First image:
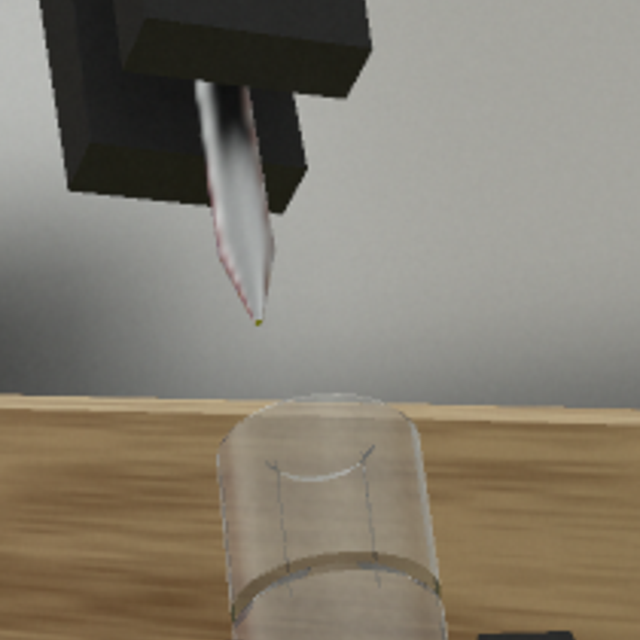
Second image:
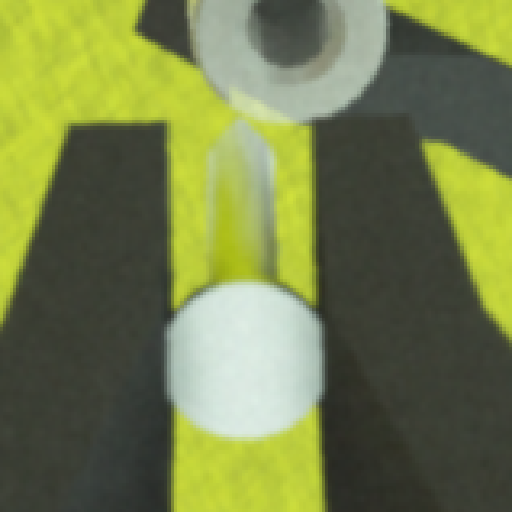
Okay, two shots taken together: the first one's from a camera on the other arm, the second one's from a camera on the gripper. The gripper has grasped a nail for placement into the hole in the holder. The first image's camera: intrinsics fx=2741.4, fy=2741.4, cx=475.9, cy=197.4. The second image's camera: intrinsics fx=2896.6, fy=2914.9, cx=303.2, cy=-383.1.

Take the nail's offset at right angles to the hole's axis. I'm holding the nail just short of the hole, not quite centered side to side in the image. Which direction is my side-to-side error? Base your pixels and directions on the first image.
Leftward.
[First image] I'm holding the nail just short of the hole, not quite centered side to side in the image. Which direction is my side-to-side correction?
Rightward.
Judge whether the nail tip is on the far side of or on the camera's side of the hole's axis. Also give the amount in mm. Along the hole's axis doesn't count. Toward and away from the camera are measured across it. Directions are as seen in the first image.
far side, 2.8 mm
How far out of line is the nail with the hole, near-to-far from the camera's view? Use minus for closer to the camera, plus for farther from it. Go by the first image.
+2.8 mm
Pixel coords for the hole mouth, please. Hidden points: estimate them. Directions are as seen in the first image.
(317, 445)
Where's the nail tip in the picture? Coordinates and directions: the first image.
(258, 322)
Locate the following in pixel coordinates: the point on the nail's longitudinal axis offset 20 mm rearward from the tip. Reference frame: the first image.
(222, 96)
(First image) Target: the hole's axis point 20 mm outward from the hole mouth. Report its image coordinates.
(288, 195)
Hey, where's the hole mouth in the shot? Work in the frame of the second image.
(289, 31)
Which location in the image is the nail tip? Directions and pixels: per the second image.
(240, 123)
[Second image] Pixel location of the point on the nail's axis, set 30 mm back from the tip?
(245, 353)
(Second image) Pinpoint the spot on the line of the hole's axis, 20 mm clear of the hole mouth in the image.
(308, 144)
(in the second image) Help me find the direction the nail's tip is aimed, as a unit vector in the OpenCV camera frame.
[-0.03, -0.23, 0.97]
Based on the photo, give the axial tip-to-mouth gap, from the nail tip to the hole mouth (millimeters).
11.8 mm
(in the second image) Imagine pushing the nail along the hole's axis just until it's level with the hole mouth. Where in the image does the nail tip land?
(232, 57)
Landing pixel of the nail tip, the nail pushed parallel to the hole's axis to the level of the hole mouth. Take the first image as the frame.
(274, 473)
